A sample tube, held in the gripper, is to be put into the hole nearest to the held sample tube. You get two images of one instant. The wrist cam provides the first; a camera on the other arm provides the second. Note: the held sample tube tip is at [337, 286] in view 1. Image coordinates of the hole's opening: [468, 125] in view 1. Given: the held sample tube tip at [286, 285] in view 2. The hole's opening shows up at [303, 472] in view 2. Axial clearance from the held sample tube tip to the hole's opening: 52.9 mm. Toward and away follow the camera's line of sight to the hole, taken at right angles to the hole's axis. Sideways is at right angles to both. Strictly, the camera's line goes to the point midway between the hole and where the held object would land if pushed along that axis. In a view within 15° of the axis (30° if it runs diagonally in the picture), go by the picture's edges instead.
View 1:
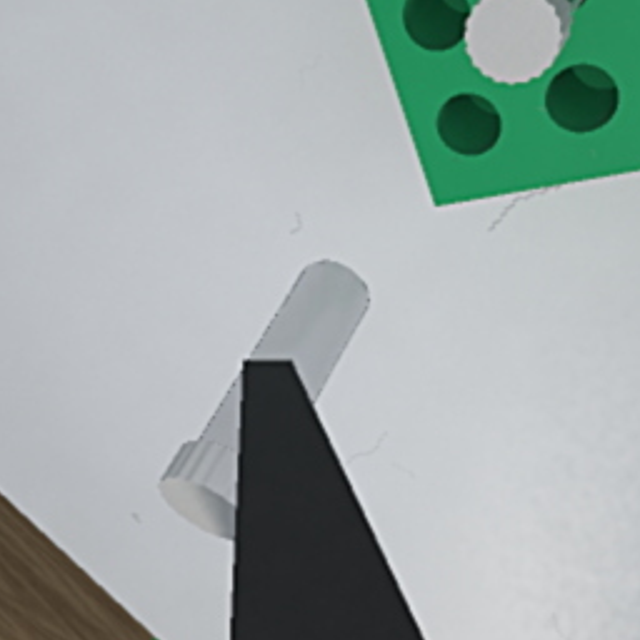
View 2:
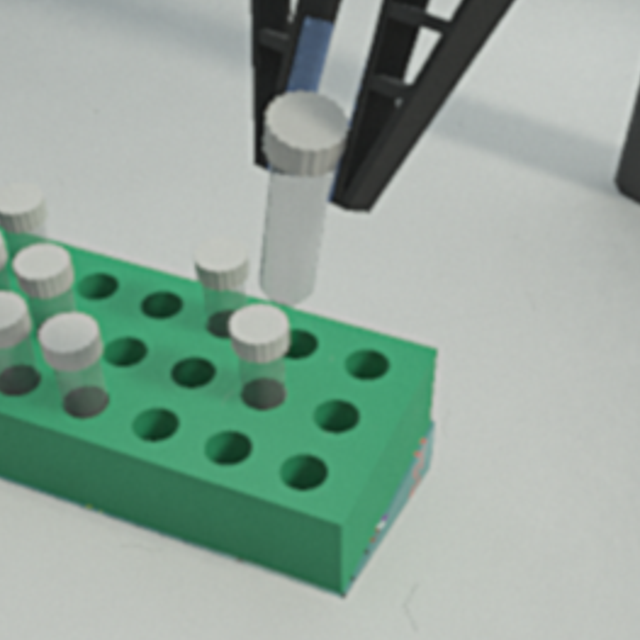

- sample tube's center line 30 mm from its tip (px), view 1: [237, 454]
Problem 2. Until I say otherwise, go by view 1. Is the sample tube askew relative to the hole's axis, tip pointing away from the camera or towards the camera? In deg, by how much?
towards, 11.3 degrees
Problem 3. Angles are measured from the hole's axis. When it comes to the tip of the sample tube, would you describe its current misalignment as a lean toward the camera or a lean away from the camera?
Toward
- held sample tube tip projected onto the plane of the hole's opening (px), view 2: [294, 473]
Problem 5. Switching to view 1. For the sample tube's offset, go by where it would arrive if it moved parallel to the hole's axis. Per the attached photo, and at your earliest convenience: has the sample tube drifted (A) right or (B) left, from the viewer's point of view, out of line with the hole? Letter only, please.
B
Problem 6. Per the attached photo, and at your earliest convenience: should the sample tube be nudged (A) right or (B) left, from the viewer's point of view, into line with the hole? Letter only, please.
A
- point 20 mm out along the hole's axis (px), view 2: [301, 409]
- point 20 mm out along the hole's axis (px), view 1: [429, 181]
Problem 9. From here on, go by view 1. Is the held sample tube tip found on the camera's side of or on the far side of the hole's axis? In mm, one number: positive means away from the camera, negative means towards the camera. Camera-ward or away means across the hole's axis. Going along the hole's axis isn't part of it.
0
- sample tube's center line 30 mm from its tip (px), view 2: [302, 162]
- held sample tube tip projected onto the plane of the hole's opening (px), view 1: [459, 116]
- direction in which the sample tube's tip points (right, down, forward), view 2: [-0.11, 0.46, 0.88]
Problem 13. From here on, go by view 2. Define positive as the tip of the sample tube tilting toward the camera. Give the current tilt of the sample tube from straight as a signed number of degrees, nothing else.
-10.0
